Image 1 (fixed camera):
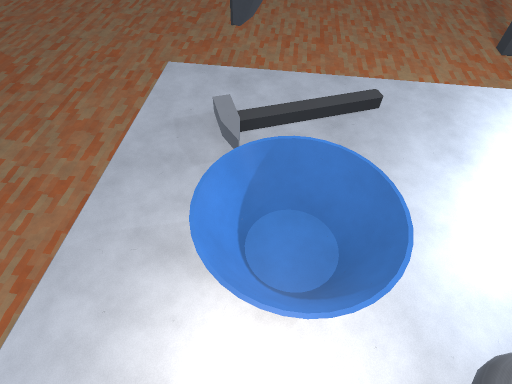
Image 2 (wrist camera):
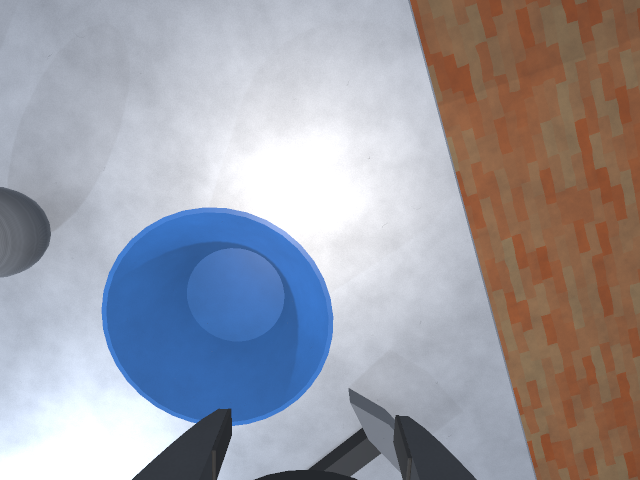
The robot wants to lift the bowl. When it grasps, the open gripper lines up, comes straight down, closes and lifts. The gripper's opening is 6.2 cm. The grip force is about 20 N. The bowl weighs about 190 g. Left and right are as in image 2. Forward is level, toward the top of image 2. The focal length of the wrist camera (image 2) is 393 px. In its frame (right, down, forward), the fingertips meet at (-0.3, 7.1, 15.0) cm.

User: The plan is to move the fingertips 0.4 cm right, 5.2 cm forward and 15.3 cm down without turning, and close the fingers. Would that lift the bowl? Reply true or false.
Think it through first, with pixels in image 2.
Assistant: Open fingertips: (281, 225) and (365, 228)
Their height above the table: 4.5 cm
Way in: a finger hits the bowl at (278, 228).
Answer: false

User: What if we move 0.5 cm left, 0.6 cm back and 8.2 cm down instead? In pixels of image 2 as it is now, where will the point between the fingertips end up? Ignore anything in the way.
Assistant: (308, 343)

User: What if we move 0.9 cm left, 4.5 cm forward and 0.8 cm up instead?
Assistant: (284, 323)
